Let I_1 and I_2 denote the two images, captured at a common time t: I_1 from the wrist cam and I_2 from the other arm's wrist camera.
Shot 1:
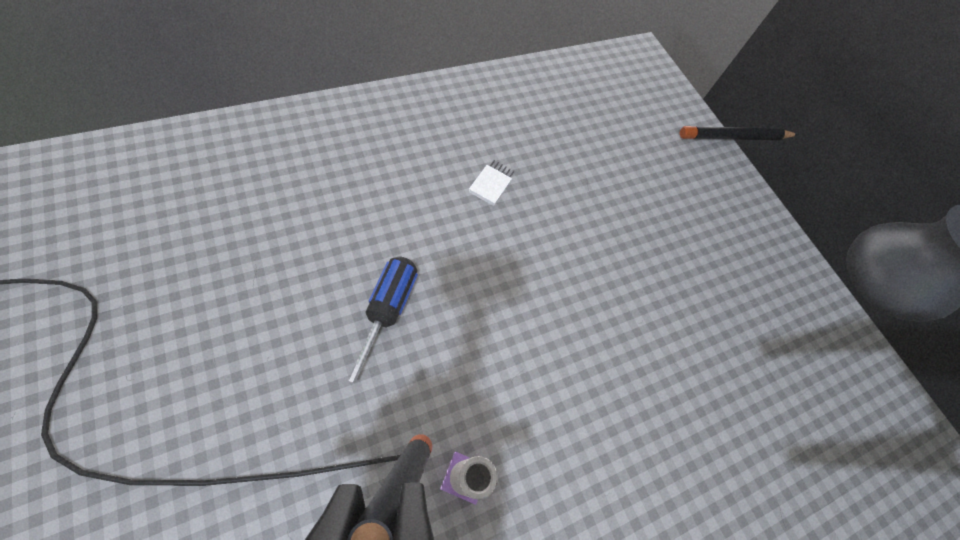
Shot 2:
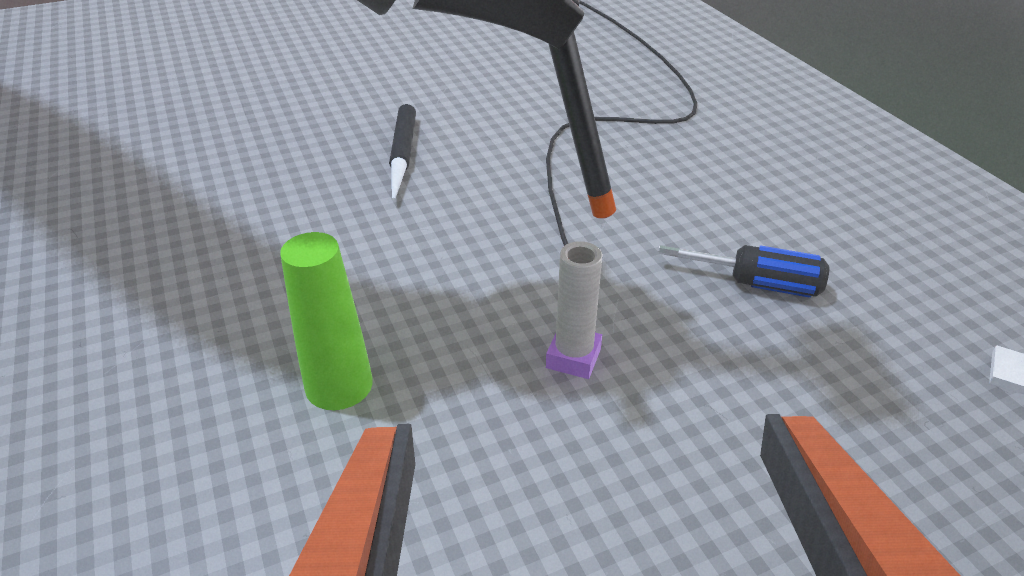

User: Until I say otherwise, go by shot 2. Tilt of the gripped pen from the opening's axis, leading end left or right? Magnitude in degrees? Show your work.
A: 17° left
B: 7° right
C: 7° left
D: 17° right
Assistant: Leading end at (604, 213)
50 mm back along its center line: (578, 106)
If it were straight, that would be at (614, 108)
The difference has a component of 36.5 px left
At about 2.55 px/mm, that's 36.5 / 2.55 = 14.3 mm
Its back end leans asin(14.3 / 50) = 17° that way, so its leading end points right
Answer: D
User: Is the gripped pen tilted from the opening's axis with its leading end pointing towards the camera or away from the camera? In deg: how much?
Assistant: 5° towards
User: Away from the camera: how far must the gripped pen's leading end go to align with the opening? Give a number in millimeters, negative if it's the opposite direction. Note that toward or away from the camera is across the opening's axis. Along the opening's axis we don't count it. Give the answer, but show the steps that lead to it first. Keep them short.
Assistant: Leading end at (604, 213), opening at (581, 253)
Gap along the axis ≈ 1.4 mm
Pushed straight in, it lands at (604, 216)
Its miss has a component of 39.1 px away from the camera
Scale that way ≈ 1.42 px/mm
Offset = 39.1 / 1.42 = 27.5 mm
Answer: -27.5
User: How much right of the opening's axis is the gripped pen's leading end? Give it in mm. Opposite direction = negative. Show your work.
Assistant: Leading end at (604, 213), opening at (581, 253)
Gap along the axis ≈ 1.4 mm
Pushed straight in, it lands at (604, 216)
Its miss has a component of 20.1 px right
Scale that way ≈ 2.39 px/mm
Offset = 20.1 / 2.39 = 8.4 mm
Answer: 8.4
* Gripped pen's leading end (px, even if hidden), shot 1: (420, 446)
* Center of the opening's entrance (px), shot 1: (478, 477)
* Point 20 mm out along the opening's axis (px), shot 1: (485, 477)
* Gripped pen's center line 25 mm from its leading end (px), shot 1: (413, 461)
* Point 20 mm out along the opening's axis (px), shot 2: (584, 213)
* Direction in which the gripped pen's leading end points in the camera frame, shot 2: [0.27, 0.80, 0.54]
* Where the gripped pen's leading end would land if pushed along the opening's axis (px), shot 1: (420, 446)
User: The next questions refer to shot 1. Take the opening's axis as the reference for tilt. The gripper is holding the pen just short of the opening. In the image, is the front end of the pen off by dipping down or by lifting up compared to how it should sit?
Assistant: up
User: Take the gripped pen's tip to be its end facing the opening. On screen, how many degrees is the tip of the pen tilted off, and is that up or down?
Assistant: 16°, up
